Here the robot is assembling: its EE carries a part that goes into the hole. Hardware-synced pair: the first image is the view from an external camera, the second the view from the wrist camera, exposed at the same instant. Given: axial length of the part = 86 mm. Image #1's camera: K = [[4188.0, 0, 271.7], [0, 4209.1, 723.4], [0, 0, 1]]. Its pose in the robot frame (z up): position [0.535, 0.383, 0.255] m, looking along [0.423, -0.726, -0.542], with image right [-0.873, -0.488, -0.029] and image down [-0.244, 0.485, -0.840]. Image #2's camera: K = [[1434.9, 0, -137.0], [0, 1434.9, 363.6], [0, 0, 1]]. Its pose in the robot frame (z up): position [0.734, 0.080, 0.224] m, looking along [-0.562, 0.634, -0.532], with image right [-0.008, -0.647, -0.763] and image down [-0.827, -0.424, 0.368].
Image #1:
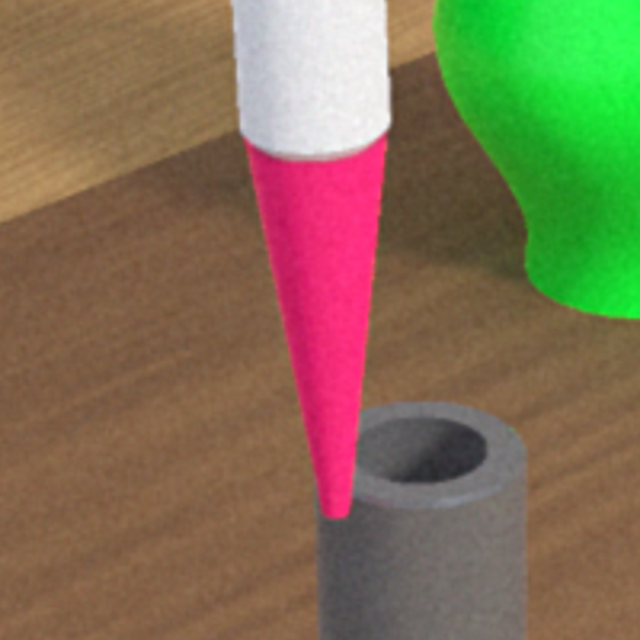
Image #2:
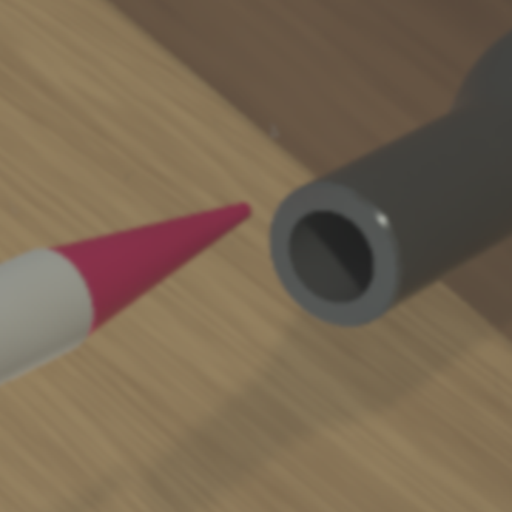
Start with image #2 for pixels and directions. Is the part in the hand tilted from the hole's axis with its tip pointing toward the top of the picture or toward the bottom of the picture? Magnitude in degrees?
1.1° down
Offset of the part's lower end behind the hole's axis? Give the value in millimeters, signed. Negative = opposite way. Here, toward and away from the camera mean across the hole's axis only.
+6.8
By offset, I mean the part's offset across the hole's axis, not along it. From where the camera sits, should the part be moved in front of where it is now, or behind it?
in front
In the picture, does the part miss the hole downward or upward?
It misses upward in the picture.
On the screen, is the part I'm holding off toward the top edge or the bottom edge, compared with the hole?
top
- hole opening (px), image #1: [419, 450]
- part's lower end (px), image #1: [335, 511]
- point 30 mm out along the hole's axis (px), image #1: [415, 68]
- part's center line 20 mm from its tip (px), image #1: [322, 255]
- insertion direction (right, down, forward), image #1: [0.03, 0.84, 0.54]
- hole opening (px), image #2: [330, 257]
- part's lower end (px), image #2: [244, 210]
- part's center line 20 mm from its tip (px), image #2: [120, 267]
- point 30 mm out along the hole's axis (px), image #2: [136, 365]
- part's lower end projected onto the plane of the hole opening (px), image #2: [245, 209]
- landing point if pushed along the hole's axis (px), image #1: [335, 513]
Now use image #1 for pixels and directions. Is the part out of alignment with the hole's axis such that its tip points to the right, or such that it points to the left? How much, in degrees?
1.5° right
